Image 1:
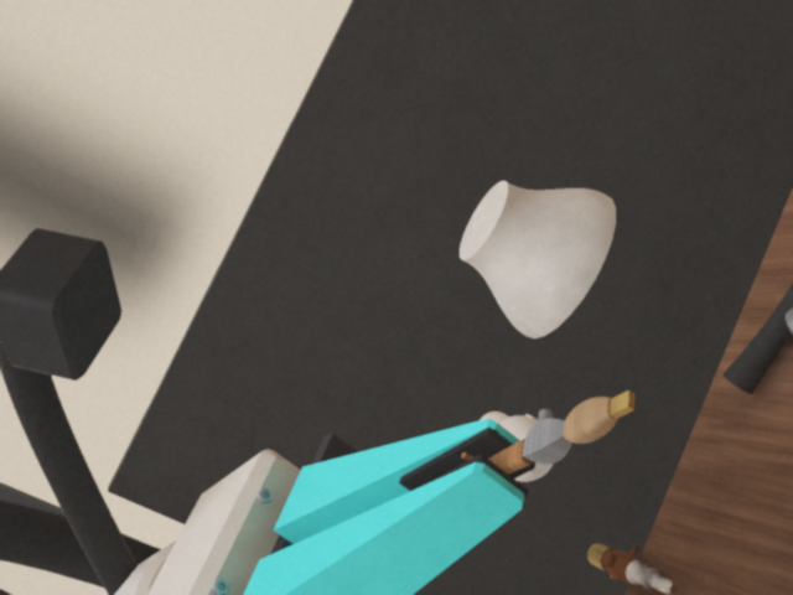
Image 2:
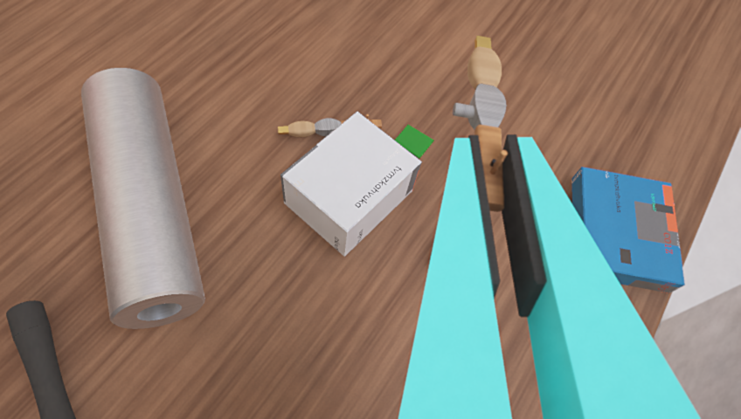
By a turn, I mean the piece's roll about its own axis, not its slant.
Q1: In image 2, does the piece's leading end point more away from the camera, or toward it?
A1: Away
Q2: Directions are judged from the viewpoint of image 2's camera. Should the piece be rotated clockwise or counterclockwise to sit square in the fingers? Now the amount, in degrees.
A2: Counterclockwise, 11°
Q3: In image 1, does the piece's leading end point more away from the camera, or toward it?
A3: Toward
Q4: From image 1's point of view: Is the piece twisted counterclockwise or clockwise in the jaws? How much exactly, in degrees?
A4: Counterclockwise, 11°
